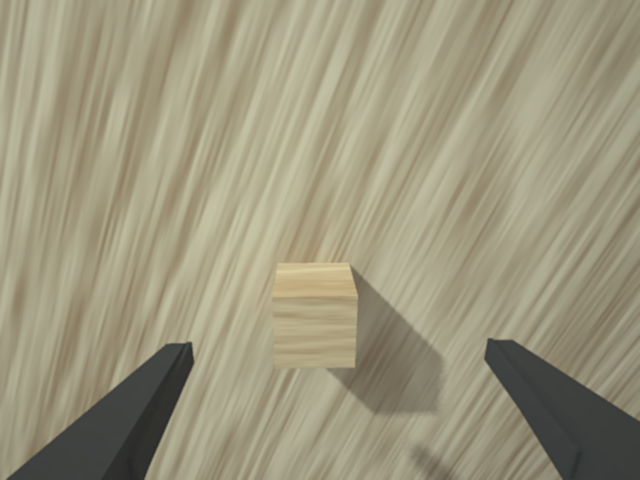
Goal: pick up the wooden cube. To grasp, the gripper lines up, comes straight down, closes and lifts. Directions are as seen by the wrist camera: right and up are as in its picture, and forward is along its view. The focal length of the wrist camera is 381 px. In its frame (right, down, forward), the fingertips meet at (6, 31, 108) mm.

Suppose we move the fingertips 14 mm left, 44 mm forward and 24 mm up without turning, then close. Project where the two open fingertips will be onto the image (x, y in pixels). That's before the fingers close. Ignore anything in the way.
(195, 258) and (403, 257)

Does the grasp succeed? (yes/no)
no

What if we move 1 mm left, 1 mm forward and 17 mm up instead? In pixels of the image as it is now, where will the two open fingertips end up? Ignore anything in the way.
(190, 289) and (477, 287)
